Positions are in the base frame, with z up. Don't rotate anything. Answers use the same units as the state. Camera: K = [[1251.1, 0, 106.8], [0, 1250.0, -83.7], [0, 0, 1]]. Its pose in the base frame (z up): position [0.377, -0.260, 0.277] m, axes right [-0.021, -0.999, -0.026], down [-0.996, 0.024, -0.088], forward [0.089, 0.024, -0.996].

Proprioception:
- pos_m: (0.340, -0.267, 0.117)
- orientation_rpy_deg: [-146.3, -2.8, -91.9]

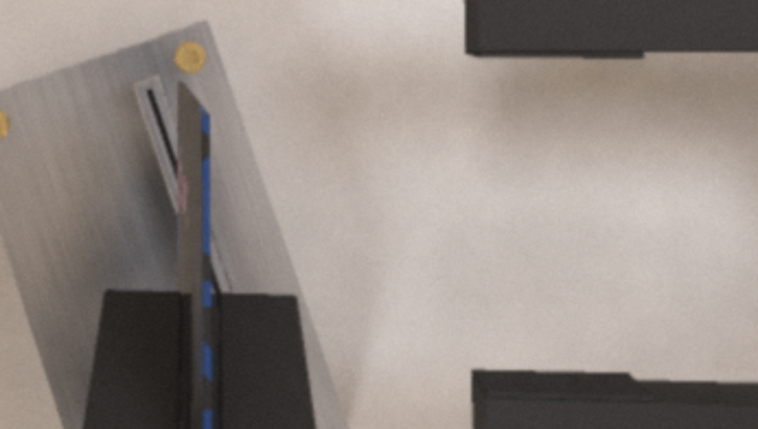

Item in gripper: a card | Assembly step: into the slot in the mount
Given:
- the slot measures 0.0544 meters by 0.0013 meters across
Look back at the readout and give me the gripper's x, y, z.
(0.340, -0.267, 0.117)

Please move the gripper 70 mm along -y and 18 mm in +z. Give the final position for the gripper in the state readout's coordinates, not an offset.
(0.340, -0.337, 0.135)
